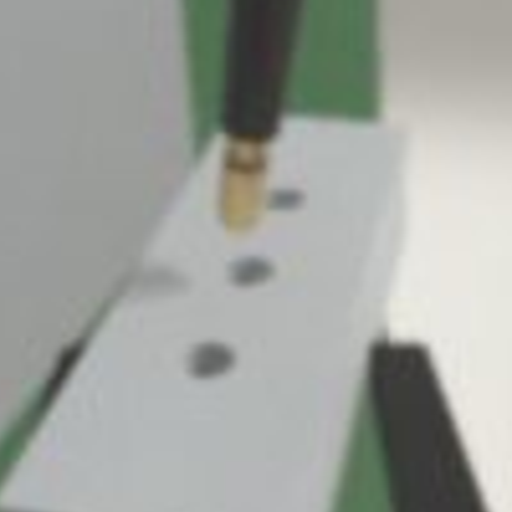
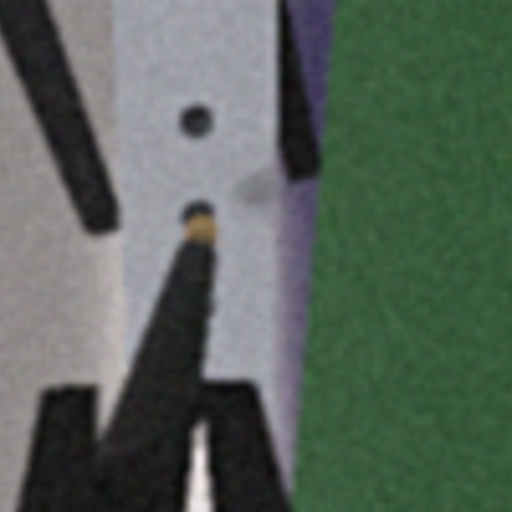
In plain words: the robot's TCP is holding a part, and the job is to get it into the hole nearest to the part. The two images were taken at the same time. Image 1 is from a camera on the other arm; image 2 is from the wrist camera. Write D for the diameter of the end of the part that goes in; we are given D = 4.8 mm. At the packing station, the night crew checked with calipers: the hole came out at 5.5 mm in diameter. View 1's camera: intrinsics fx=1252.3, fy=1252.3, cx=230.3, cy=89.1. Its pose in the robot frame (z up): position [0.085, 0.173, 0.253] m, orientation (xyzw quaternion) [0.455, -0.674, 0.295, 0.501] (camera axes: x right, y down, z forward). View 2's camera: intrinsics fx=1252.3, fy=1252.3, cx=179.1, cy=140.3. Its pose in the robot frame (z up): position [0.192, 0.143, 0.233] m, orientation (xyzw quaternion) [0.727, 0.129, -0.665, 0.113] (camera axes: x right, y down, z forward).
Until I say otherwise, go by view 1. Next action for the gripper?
Tilt the part's rear end 8° left and 3° farther from the camera, pivoting on its tip. Move the part 0.8 mm right and 1.1 mm farther from the camera. Then push it straight in.
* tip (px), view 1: [237, 223]
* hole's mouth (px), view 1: [246, 270]
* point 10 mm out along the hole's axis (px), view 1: [243, 188]
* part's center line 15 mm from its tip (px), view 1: [253, 97]
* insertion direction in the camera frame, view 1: [0.04, 0.91, 0.42]
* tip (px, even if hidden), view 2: [204, 226]
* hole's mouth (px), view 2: [199, 217]
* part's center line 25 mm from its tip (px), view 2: [185, 300]
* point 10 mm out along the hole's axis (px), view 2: [202, 244]
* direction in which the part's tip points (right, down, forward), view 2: [0.12, -0.33, 0.94]
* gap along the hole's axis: 6.6 mm
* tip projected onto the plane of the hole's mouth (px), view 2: [201, 209]
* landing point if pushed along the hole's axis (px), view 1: [240, 276]
